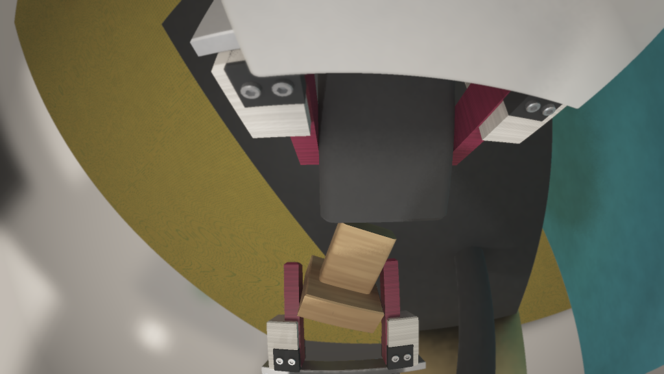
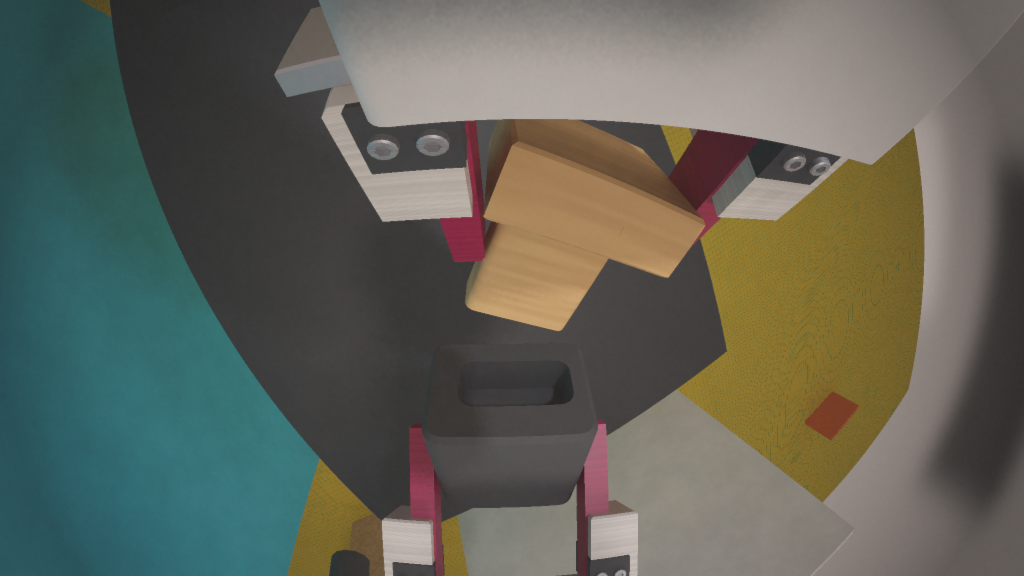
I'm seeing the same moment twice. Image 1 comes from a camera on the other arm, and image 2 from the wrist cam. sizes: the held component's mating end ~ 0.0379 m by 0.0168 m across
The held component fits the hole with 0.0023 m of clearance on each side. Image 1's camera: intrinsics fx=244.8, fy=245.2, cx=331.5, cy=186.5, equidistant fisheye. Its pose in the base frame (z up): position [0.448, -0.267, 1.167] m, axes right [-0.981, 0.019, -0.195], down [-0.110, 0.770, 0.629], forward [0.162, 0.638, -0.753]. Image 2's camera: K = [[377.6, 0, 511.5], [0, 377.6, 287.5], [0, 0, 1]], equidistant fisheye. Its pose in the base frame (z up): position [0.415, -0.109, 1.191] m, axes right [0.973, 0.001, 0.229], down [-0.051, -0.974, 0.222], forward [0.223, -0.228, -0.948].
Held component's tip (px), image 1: x=368, y=227
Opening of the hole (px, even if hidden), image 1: x=374, y=204
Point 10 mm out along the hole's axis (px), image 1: x=374, y=221
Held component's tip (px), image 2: x=515, y=304
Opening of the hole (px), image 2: x=515, y=382
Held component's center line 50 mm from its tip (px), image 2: x=575, y=188
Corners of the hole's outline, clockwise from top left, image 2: x=460, y=361, x=567, y=359, x=576, y=403, x=456, y=406
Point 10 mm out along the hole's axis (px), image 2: x=516, y=365
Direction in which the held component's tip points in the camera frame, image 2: [-0.36, 0.72, 0.60]
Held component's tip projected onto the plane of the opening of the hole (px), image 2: x=513, y=346
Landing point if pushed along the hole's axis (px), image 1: x=369, y=194
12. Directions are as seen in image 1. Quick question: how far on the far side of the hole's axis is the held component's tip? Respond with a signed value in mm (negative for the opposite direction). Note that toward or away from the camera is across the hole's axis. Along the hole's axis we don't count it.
+18.7
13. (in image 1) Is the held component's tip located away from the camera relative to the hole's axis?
Yes
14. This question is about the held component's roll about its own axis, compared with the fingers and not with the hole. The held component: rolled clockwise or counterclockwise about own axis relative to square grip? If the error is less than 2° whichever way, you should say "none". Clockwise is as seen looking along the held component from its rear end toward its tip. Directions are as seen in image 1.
none
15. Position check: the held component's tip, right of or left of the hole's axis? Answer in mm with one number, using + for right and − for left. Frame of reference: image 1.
-3.1
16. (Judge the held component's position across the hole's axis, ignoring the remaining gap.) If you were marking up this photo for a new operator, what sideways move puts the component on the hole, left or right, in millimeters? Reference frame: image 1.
Right, 3.1 mm
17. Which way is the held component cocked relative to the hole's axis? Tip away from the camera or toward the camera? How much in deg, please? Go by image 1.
Away, 6.4°
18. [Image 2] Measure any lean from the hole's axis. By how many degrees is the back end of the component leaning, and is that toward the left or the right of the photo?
19.7°, toward the right.
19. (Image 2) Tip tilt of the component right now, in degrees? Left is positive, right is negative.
+19.7°
